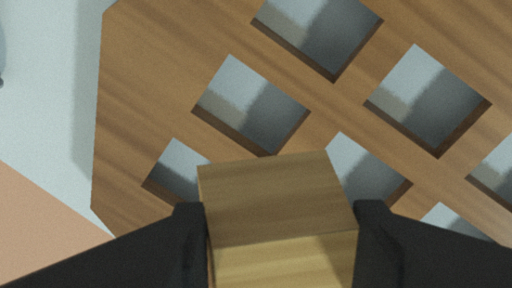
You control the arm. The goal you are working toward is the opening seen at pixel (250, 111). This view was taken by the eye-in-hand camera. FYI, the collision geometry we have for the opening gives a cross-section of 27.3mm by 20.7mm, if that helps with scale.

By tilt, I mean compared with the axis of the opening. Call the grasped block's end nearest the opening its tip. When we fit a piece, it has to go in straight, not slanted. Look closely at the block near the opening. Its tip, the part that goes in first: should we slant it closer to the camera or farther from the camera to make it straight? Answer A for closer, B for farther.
B
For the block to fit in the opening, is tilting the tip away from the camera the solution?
Yes
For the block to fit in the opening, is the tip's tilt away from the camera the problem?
No
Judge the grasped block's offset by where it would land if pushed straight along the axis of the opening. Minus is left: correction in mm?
-7.4 mm
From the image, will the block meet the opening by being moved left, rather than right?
Yes
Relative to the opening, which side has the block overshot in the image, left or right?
Right
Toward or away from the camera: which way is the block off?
Toward the camera
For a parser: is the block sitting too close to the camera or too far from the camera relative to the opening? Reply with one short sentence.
It is too close to the camera.
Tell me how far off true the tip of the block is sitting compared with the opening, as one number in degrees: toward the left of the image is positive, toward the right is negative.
18°
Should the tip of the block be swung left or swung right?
It should be swung right.
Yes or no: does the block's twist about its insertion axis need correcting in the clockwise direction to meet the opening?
Yes
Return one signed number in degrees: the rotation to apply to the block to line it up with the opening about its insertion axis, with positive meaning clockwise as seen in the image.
36
